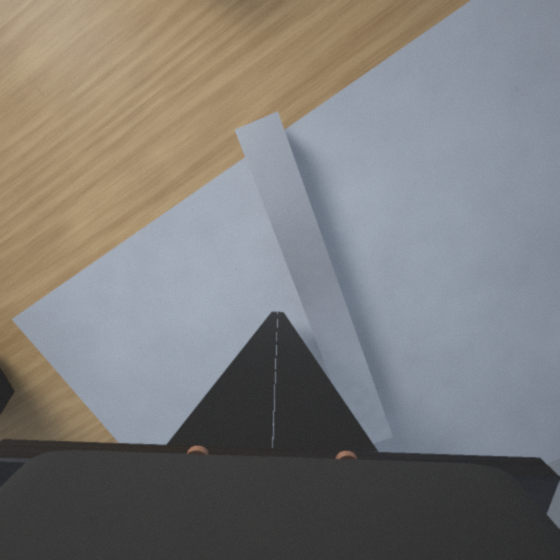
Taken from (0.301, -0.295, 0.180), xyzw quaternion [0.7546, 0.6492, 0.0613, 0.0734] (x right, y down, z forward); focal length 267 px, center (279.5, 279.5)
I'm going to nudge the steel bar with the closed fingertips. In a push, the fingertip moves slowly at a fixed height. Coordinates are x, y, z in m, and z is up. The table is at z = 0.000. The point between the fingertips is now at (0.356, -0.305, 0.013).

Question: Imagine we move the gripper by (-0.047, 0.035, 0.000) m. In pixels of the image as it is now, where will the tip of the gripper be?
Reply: (321, 234)

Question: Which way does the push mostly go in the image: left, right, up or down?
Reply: up

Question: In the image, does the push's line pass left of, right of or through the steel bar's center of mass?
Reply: Left of it

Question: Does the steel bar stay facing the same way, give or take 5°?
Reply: No
